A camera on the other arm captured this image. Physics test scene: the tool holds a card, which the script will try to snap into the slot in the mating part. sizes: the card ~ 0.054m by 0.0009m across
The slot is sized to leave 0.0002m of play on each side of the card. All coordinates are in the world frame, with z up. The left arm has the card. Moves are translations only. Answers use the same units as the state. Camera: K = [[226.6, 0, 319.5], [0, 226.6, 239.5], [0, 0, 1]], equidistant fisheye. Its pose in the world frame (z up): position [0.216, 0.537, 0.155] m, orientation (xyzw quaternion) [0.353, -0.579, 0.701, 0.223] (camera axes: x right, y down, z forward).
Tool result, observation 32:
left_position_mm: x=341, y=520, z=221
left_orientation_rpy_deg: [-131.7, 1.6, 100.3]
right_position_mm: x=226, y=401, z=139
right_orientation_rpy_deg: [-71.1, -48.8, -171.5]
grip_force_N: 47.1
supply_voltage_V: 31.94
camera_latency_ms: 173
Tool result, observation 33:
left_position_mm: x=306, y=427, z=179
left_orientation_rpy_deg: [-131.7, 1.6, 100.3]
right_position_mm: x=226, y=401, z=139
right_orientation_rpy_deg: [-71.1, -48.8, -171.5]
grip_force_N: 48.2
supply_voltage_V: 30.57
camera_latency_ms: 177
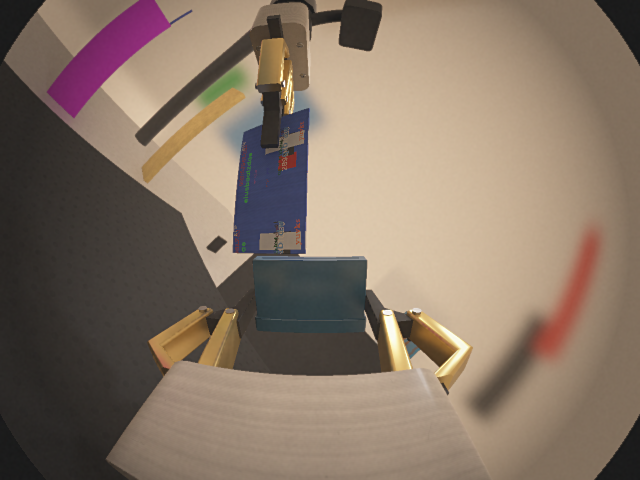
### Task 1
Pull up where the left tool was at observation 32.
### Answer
x=341, y=520, z=221
